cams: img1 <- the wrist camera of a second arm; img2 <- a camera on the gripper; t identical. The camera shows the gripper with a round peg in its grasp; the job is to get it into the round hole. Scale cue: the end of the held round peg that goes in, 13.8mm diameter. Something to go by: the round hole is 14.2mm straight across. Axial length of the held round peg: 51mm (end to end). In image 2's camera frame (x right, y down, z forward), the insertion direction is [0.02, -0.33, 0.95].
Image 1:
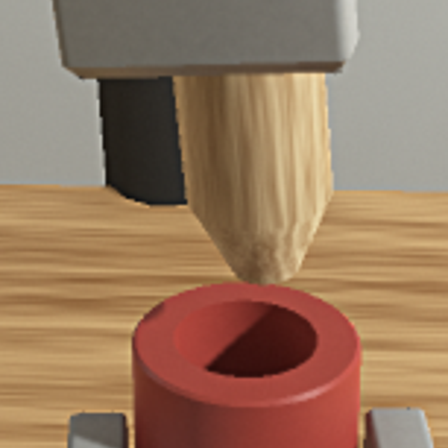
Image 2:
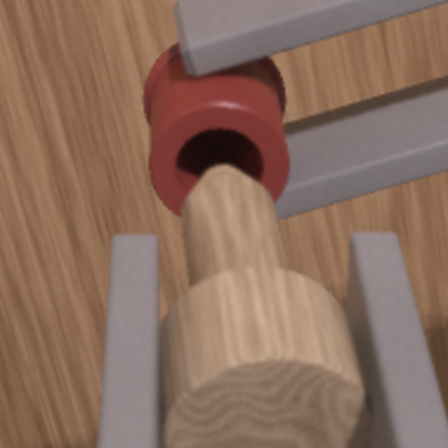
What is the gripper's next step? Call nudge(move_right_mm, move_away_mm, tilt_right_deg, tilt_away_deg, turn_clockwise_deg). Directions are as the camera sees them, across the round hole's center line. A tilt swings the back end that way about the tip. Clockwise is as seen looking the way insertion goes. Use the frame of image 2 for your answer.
nudge(-0.2, 2.0, -4, -4, 0)
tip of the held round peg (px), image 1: (266, 266)
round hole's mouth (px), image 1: (245, 337)
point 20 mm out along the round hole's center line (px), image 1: (245, 153)
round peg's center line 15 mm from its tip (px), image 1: (253, 128)
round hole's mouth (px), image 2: (219, 167)
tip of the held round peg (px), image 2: (221, 182)
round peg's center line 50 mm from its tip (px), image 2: (268, 433)
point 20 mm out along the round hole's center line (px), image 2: (224, 236)
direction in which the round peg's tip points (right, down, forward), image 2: [-0.05, -0.39, 0.92]
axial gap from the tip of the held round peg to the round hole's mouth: 8 mm
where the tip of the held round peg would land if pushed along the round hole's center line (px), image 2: (219, 156)
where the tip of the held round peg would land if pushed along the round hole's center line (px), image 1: (265, 340)
